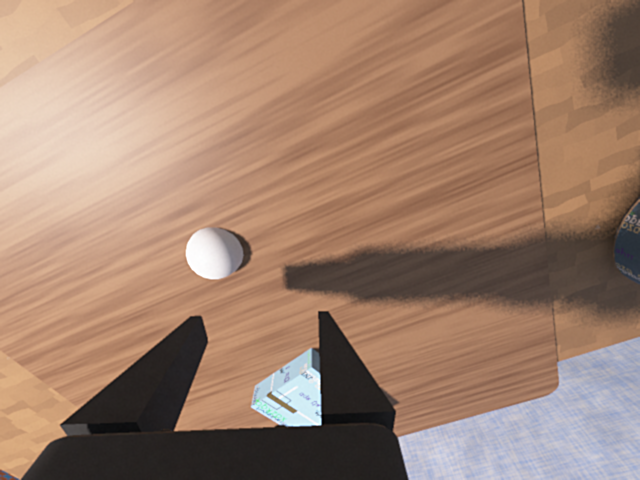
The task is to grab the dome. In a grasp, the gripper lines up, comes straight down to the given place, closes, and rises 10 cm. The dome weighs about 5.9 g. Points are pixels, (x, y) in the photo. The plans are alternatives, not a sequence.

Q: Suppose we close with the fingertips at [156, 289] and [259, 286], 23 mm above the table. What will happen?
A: The fingers miss it, and close on air.

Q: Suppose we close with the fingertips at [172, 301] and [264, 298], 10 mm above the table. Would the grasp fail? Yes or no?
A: Yes
